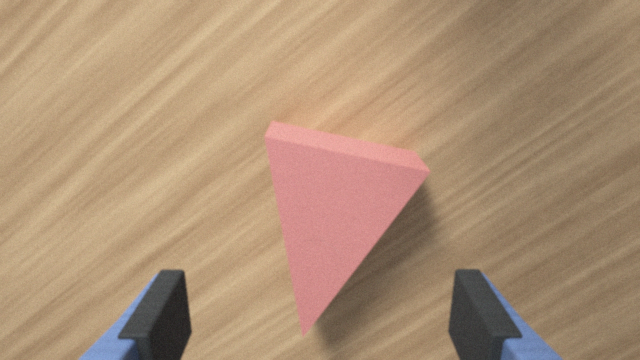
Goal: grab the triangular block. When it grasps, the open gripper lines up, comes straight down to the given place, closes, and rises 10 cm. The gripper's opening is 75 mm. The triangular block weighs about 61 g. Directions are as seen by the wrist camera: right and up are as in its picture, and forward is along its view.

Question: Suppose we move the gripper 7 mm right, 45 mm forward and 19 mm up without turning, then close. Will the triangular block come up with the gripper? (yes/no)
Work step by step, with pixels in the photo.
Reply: Open fingertips: (242, 220) and (434, 220)
Their height above the table: 23 mm
Way in: clear.
The fingers overlap it by 4 mm from their tips.
Width at the pads: 48 mm
Once gripped, the pads press on it about 20° from head-on.
Weight: about 61 g
Center of mass: (330, 208), 2 mm horizontally from the middle of where it's gripped
The pads can hold that.
Answer: yes
